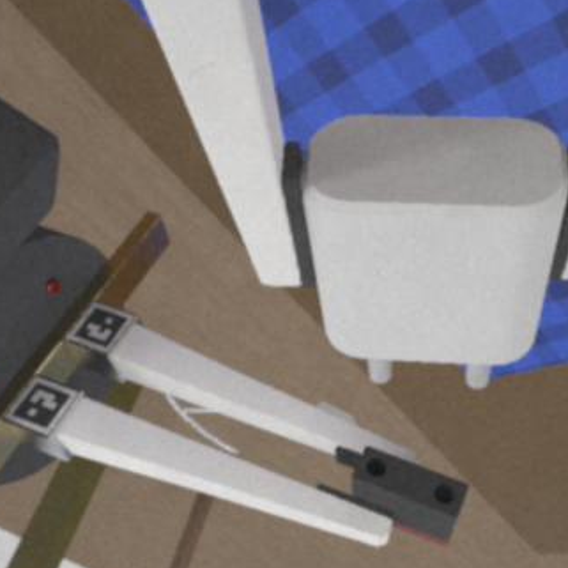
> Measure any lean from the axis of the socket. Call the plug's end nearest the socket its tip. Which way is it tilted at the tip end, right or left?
right

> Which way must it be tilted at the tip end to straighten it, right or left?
left

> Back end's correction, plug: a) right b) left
a

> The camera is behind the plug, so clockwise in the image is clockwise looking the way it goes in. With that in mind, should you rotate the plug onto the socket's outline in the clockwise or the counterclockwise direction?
Rotate it in the clockwise direction.

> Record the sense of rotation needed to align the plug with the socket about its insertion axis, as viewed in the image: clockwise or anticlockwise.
clockwise

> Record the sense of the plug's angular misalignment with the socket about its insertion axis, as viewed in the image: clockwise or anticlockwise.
anticlockwise

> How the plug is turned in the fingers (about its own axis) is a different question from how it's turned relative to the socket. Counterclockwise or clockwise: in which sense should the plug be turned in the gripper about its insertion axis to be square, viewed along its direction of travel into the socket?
Counterclockwise

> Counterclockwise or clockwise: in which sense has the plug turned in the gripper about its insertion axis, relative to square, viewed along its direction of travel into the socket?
Clockwise

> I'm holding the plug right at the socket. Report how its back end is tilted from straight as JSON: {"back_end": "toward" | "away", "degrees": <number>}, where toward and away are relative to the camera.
{"back_end": "away", "degrees": 2}

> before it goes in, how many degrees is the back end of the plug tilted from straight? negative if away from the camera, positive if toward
-2°

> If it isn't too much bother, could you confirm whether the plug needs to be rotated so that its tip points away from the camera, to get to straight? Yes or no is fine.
Yes
